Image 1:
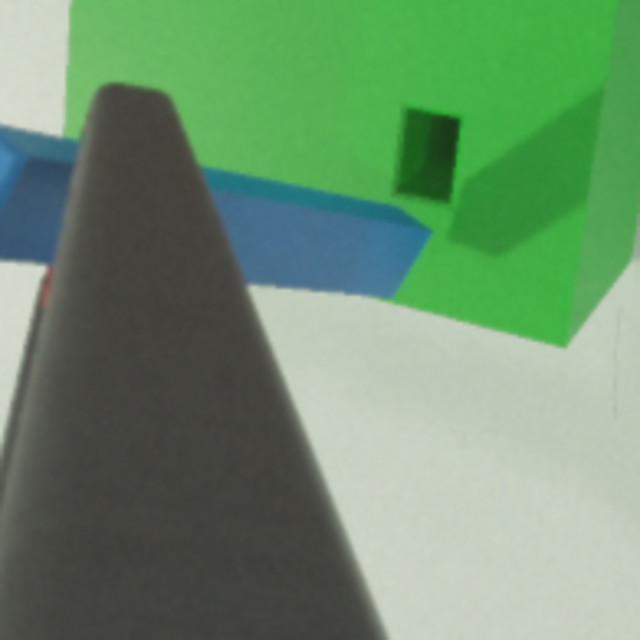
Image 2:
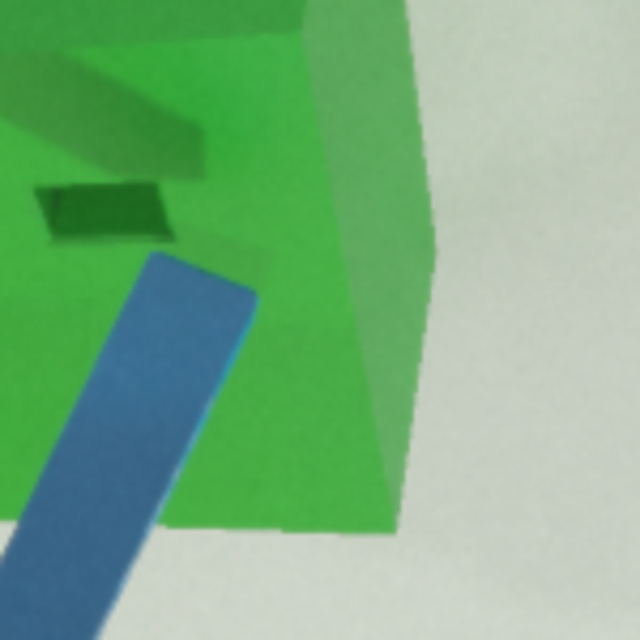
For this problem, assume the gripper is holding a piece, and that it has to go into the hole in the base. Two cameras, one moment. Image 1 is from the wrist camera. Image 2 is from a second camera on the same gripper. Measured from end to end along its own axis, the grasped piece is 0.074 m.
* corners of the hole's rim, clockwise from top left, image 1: (405, 108), (460, 118), (449, 205), (395, 193)
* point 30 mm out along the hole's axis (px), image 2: (30, 508)
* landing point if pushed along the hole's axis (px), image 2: (219, 210)
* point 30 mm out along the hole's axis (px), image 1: (333, 217)
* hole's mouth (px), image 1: (427, 156)
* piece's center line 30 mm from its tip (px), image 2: (50, 599)
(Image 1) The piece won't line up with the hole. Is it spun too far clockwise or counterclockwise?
It's spun 18.7° too far clockwise.
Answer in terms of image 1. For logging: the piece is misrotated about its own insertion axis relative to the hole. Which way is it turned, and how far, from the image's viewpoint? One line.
clockwise 18.7 degrees
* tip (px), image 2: (205, 280)
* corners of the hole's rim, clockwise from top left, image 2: (29, 190), (153, 185), (170, 238), (50, 242)
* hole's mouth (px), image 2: (100, 214)
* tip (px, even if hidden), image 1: (397, 252)
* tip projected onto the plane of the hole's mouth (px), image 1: (417, 236)
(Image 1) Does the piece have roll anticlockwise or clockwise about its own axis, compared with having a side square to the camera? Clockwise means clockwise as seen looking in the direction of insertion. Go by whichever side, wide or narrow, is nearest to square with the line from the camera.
clockwise
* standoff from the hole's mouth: 7 mm
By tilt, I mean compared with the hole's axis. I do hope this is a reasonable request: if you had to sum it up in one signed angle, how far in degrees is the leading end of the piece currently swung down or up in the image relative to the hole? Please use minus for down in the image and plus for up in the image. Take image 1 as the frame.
-18.2°
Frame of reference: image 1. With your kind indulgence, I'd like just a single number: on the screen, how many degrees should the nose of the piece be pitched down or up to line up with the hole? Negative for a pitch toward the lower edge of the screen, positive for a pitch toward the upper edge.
+18.2°
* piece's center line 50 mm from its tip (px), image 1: (154, 215)
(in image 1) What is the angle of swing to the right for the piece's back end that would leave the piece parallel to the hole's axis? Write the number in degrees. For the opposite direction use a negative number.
8.5
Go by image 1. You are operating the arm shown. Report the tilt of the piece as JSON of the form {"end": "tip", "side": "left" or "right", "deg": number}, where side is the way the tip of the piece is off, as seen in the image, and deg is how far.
{"end": "tip", "side": "right", "deg": 8.5}
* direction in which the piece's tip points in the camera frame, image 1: [0.62, 0.16, 0.77]
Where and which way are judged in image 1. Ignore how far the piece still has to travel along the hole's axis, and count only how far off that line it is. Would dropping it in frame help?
No
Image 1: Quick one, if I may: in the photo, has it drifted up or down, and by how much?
Down, 10 mm
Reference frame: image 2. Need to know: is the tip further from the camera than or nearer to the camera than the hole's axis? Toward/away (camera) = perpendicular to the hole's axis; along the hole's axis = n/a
nearer
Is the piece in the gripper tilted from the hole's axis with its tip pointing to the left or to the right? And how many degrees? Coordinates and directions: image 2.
right, 13.1°
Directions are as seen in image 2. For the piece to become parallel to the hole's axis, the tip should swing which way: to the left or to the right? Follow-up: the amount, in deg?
left, 13.1°
